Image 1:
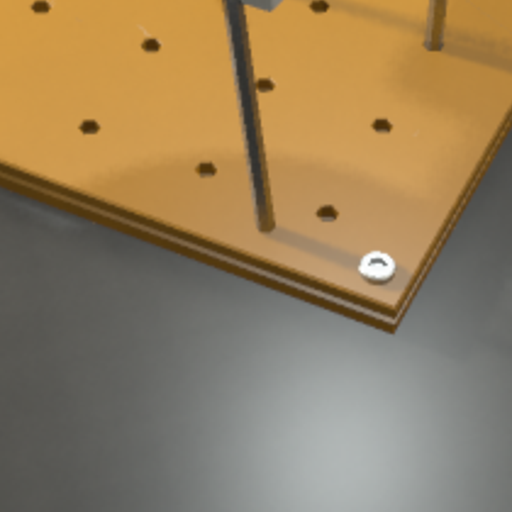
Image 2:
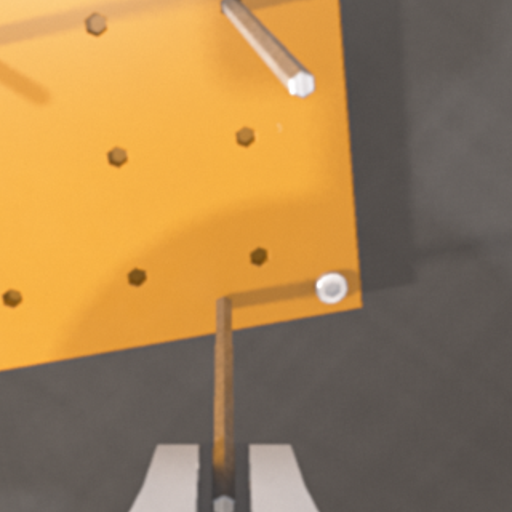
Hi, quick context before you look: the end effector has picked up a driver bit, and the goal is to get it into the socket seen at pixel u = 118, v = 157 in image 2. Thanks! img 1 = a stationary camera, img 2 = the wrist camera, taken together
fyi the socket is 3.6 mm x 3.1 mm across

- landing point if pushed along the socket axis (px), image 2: (223, 302)
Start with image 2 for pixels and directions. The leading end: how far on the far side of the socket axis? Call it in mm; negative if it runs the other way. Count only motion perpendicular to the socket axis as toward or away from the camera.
+30.1
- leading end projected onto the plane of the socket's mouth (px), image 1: (265, 229)
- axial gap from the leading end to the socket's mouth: 0.3 mm
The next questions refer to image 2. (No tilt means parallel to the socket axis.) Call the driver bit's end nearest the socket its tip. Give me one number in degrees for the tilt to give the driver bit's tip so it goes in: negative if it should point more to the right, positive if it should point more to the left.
+8.3°
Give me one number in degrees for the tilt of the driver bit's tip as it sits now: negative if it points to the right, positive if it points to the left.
-8.3°
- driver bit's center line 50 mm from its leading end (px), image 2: (224, 482)
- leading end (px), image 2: (224, 303)
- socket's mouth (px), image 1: (265, 84)
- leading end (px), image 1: (266, 227)
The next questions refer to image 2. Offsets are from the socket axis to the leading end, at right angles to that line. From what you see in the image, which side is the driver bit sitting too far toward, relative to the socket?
The right
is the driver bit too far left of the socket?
no
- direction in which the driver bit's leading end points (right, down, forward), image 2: [0.00, -0.37, 0.93]
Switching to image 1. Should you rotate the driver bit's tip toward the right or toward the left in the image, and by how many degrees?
Toward the left, 7.6°
